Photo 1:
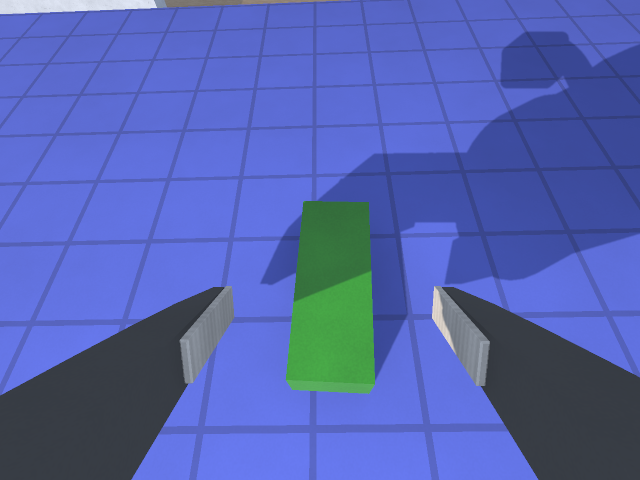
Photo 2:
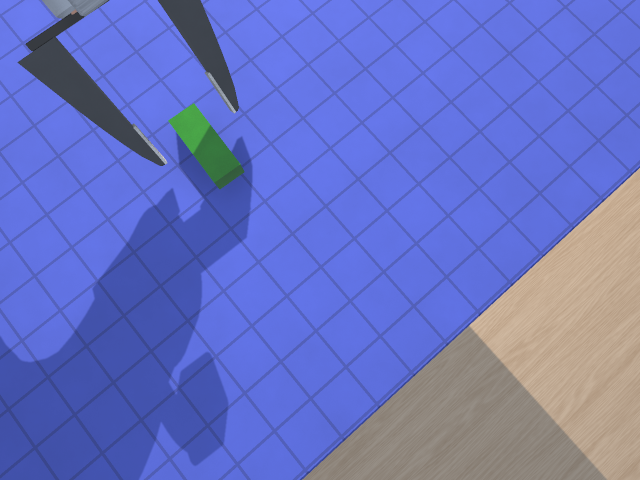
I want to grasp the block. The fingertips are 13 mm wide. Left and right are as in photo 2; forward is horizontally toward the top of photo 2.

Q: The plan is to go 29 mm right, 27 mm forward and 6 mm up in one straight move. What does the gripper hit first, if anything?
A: The block
